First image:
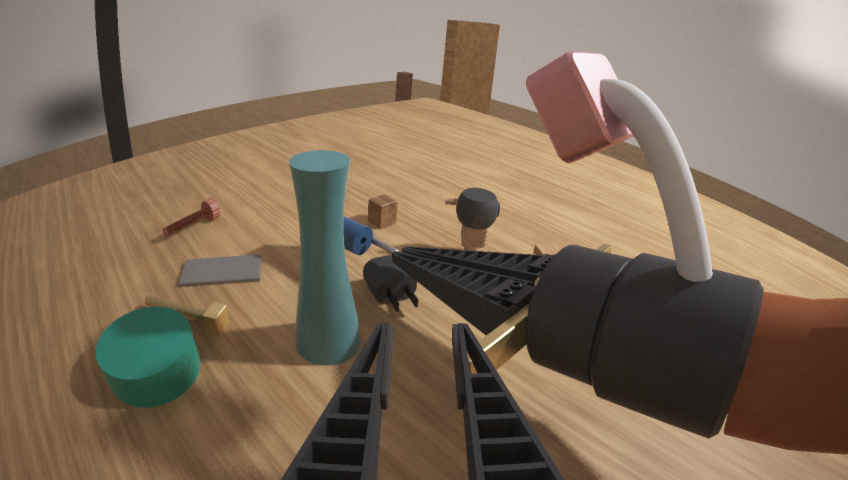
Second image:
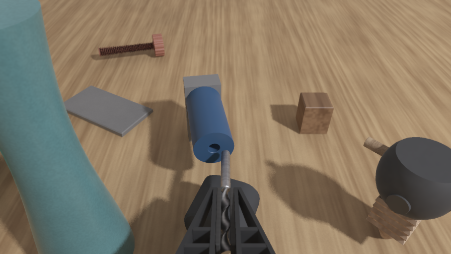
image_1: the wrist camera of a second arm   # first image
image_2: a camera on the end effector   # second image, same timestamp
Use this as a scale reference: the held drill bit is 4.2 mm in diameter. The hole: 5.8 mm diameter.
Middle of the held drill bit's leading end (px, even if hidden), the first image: [372, 240]
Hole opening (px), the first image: [363, 241]
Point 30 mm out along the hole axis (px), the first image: [399, 257]
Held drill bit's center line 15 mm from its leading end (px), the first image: [387, 248]
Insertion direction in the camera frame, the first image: [-0.82, -0.35, 0.46]
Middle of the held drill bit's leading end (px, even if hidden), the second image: [225, 152]
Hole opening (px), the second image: [213, 148]
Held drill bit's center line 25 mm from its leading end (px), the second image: [225, 190]
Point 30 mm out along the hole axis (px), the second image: [224, 197]
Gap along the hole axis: 4 mm
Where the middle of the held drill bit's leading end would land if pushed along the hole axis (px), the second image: [224, 147]
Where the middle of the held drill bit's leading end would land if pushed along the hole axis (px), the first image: [368, 238]
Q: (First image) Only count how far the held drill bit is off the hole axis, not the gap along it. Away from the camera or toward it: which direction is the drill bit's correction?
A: Toward the camera.
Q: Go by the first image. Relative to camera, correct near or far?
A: Near
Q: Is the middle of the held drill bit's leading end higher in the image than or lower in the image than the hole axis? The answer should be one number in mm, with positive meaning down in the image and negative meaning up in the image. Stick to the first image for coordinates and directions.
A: -3
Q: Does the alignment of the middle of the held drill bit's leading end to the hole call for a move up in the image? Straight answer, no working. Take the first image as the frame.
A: No
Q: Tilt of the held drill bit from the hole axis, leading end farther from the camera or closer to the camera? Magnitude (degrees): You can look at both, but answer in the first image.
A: 11.4 degrees farther
